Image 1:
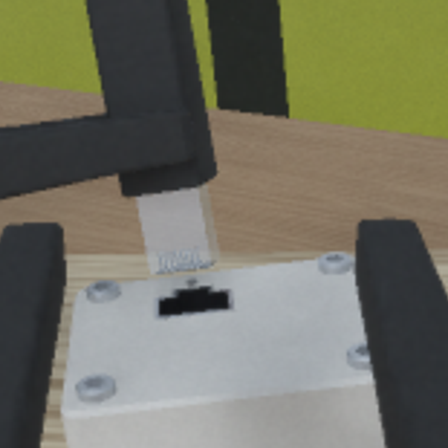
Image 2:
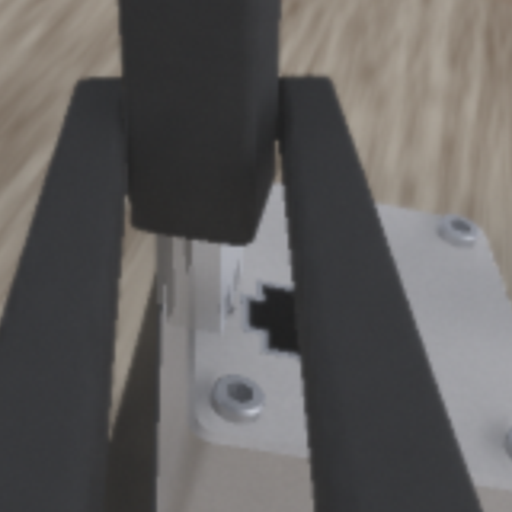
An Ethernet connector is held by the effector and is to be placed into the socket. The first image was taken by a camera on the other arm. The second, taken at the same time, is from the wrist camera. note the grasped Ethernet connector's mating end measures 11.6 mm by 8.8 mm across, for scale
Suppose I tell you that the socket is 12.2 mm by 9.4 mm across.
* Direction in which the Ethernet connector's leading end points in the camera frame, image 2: [0.01, 0.84, 0.54]
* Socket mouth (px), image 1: [193, 304]

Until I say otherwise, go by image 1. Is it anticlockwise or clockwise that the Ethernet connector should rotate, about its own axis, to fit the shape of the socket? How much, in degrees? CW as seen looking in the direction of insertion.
14° anticlockwise
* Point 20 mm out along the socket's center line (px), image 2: [338, 191]
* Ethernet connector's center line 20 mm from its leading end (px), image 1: [166, 159]
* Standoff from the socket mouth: 1.9 mm
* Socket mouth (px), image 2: [292, 321]
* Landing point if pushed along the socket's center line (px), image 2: [202, 309]

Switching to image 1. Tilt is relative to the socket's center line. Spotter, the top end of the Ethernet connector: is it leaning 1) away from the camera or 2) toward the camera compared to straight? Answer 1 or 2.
1

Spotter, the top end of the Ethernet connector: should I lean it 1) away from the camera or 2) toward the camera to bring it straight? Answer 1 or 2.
2

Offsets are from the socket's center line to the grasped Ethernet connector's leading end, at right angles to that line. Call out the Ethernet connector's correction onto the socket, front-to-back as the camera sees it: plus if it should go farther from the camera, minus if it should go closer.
-11.6 mm
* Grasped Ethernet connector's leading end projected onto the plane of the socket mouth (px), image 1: [187, 277]
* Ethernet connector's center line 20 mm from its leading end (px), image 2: [204, 166]
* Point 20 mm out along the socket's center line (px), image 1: [180, 197]

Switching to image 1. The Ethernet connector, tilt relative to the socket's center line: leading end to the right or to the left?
Right
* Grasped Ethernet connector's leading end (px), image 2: [206, 298]
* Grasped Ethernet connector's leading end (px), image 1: [185, 267]

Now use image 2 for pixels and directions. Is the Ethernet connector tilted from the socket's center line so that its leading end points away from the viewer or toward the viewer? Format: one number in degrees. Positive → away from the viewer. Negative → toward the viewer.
7

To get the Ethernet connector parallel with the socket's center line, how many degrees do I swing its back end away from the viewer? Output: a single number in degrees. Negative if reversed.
7
